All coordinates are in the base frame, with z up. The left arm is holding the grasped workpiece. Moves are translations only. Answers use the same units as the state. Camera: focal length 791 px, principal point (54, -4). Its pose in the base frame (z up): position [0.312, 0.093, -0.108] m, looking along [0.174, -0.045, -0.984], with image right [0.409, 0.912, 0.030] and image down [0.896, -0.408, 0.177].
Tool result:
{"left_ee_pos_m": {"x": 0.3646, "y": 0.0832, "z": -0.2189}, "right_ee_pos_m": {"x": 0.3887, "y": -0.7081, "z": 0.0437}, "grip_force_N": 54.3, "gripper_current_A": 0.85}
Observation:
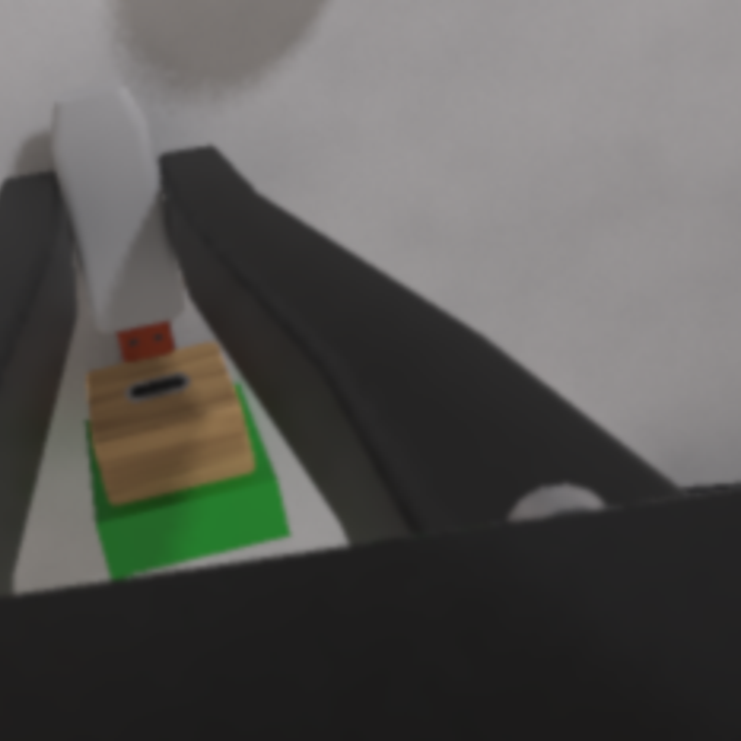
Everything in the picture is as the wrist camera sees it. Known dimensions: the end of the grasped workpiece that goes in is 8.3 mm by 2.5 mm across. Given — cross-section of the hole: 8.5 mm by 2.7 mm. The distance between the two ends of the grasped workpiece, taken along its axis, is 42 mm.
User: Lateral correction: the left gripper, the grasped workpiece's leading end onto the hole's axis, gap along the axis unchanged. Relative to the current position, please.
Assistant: {"x": 0.0000, "y": 0.0000, "z": 0.0001}
